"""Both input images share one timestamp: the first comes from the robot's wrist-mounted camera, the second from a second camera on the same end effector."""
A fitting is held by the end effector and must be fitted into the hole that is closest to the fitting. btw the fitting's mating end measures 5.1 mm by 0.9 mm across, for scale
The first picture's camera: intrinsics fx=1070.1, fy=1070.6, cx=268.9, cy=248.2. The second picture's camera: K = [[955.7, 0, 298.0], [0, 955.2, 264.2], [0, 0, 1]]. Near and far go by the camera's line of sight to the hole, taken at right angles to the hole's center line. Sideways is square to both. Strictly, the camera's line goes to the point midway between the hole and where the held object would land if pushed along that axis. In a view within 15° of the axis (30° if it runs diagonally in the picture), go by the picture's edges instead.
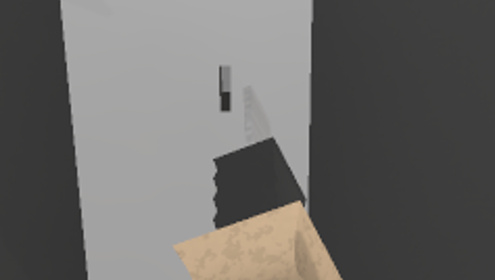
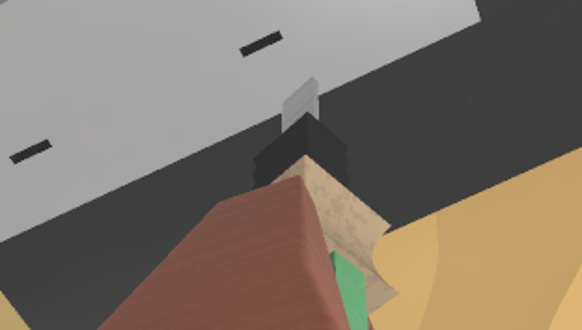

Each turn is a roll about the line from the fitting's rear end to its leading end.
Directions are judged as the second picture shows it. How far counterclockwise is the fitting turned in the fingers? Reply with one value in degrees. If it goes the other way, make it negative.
+23.1
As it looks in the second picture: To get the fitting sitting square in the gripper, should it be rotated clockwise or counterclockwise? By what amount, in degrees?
23.1° clockwise
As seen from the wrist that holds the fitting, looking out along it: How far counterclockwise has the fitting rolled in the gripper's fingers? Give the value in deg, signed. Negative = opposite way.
+23.1
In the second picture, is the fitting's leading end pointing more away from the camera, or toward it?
away
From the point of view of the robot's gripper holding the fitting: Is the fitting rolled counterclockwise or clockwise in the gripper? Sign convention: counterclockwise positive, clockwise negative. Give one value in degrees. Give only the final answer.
+23.1
